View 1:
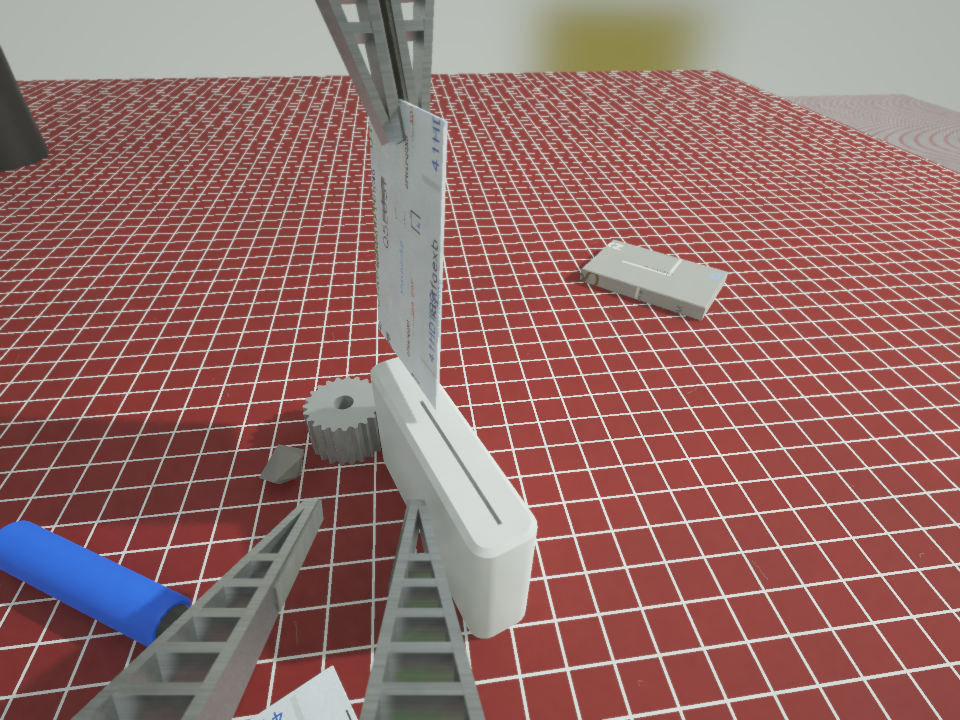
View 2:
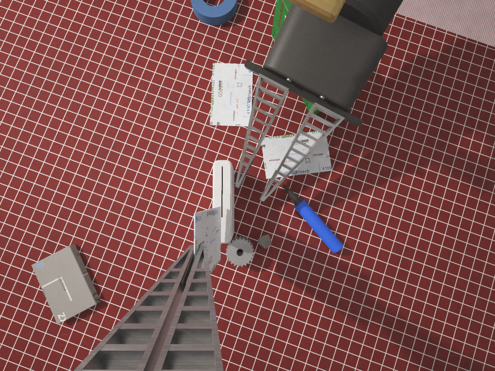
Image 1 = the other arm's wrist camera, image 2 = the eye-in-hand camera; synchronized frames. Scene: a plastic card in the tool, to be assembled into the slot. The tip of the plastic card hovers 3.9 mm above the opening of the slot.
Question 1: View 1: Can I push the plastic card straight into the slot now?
No. Swing the plastic card's back end 4° to the left and 4° nearer to the camera, pivoting on its leading end. Shift the plastic card 14.5 mm to the right and 39.9 mm nearer to the camera. Then slide it straight in.
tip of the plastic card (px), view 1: (405, 365)
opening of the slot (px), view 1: (455, 455)
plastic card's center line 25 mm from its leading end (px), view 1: (404, 303)
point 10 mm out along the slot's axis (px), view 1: (455, 433)
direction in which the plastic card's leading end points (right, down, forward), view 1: [-0.07, 0.82, 0.57]
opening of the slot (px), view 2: (222, 191)
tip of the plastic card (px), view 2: (220, 232)
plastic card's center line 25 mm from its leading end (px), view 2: (215, 237)
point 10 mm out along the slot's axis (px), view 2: (221, 190)
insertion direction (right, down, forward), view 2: [-0.01, 0.08, 1.00]
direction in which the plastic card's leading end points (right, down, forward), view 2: [0.08, 0.04, 1.00]
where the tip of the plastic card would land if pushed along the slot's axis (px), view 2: (220, 231)
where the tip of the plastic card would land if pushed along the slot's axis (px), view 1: (406, 374)
